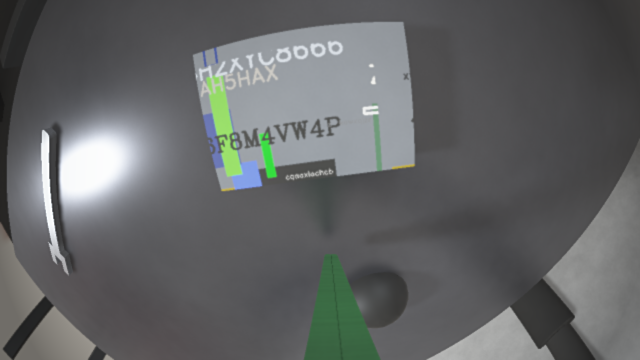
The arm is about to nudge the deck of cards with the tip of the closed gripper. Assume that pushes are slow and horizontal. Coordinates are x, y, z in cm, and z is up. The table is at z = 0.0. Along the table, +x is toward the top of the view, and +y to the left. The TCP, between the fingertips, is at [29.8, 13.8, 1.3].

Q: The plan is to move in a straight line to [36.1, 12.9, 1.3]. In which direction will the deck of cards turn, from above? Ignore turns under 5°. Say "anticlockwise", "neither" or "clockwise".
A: anticlockwise

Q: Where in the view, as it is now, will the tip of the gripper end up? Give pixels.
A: [352, 137]

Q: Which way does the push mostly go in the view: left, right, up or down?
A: up

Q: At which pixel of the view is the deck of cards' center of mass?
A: [306, 104]

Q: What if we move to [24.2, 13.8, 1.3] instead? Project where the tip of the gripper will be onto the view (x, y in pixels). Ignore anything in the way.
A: [328, 320]

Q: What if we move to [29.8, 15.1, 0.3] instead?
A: [306, 247]

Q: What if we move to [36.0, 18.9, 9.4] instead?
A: [60, 251]

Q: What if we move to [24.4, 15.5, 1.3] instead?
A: [302, 318]
